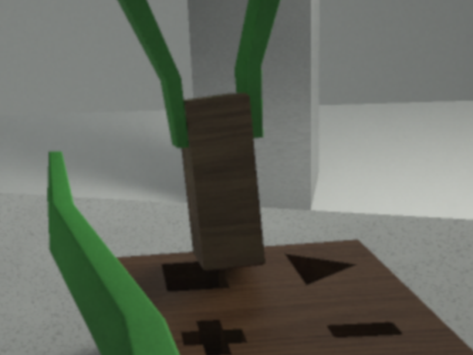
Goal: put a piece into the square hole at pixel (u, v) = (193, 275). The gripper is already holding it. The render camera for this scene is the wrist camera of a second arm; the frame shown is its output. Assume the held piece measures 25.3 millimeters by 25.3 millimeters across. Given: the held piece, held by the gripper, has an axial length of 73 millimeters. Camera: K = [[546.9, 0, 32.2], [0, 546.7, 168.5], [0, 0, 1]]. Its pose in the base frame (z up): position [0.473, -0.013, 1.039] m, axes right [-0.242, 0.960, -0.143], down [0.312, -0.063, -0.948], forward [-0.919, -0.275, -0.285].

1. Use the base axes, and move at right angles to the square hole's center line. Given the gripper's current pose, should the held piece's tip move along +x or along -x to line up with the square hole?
+x
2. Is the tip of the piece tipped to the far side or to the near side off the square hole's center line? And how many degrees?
Near side, 9°
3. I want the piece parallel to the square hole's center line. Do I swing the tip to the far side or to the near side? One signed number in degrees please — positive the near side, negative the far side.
-9
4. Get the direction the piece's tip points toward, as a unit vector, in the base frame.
[0.16, 0.04, -0.99]
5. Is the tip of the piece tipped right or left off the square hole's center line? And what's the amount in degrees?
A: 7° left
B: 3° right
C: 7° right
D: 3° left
B
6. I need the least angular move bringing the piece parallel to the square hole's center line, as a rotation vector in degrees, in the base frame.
[-3, 9, 0]
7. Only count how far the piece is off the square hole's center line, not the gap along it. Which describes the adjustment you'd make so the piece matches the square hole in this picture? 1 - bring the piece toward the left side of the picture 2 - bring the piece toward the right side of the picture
1
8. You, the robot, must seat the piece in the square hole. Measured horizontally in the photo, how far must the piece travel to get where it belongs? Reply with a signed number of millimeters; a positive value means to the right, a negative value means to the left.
-15 mm
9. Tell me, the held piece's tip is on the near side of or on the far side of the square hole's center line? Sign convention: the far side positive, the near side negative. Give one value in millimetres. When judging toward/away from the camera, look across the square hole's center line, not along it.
7
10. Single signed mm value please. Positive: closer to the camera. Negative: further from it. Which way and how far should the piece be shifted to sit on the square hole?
7
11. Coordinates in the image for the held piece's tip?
(227, 260)
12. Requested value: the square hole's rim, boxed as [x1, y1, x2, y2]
[161, 259, 230, 292]
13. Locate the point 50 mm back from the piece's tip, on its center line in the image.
(215, 149)
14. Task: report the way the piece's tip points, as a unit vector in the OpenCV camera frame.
[0.14, 0.98, 0.12]
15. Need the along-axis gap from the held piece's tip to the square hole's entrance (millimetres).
4 mm
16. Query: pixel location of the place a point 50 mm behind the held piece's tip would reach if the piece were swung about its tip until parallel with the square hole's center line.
(222, 152)
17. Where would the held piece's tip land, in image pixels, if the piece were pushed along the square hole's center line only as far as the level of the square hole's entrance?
(227, 267)
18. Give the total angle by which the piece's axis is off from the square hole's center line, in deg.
10°
